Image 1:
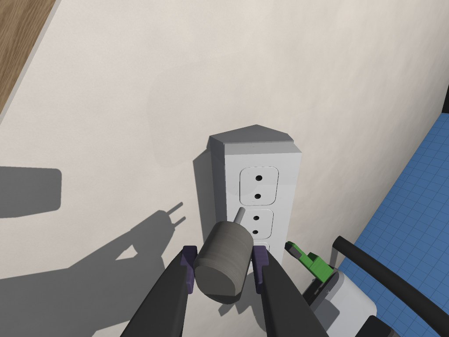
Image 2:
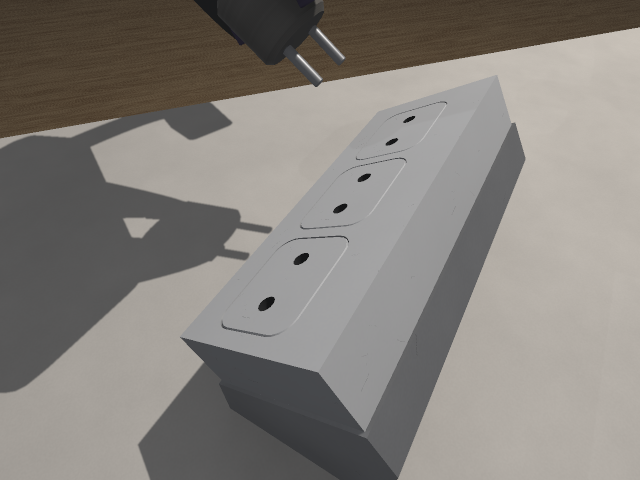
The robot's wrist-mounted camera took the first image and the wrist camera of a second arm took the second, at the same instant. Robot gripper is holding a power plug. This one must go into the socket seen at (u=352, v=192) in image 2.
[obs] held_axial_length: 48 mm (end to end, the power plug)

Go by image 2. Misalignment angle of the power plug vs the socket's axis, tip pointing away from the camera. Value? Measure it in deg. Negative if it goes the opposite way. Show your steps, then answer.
If it were straight, the power plug would be seen about 81° from end-on
It's seen about 94° from end-on
Its back end leans 94 - 81 = 13° away from the camera, so its tip points towards the camera
So: -13
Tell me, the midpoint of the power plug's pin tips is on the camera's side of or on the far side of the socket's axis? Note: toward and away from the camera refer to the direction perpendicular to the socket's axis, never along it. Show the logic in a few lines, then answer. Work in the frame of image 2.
Image 2: tip at [331, 72], socket at [352, 192]
Image 1: tip at [241, 218], socket at [255, 225]
Let g be the gap along the axis, d the offset away from image 2's camera, and s the offset to the right in image 2
s ≈ 13.6 mm
In image 2 it looks 47.3 mm out along the axis: 0.92 g + 0.4 d - 0.02 s = 47.3
In image 1 it looks -5.7 mm out along the axis: 0.73 g - 0.6 d - 0.33 s = -5.7
Solving: g = 33.2 mm, d = 42.5 mm
So: far side
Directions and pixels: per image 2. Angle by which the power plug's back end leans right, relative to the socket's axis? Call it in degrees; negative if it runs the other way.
-17
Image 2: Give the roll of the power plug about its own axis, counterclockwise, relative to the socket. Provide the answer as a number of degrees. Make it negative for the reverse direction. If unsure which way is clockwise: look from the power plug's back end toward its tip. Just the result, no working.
-2
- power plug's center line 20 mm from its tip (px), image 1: [232, 241]
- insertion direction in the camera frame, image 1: [0.00, -0.48, 0.88]
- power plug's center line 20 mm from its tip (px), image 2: [296, 35]
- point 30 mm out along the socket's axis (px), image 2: [312, 119]
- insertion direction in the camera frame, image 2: [0.47, 0.75, 0.46]
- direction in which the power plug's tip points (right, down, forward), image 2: [0.71, 0.67, 0.19]
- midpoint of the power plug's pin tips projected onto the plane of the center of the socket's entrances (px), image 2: [365, 142]
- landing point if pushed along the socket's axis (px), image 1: [238, 191]
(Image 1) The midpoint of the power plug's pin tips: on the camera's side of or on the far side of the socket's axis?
camera's side
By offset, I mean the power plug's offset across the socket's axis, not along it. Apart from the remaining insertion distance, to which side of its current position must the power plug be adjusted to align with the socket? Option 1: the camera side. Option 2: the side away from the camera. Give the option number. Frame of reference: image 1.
2
